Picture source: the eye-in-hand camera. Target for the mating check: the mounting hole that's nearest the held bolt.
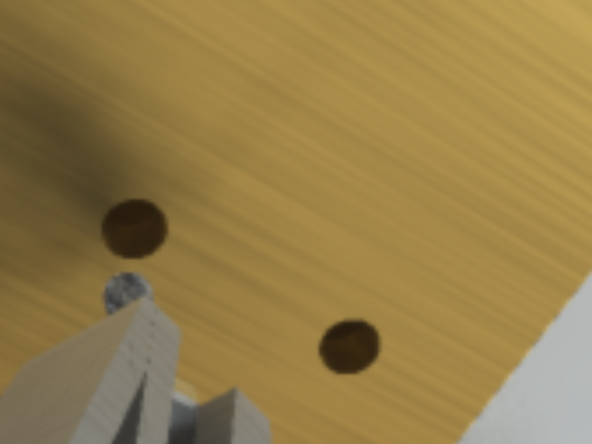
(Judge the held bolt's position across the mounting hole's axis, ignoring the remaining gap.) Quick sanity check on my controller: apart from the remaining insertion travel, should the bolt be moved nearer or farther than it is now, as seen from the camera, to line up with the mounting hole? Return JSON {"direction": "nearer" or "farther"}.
{"direction": "nearer"}
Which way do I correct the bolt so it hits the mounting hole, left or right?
right
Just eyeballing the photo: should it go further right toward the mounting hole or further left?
It should go further right.
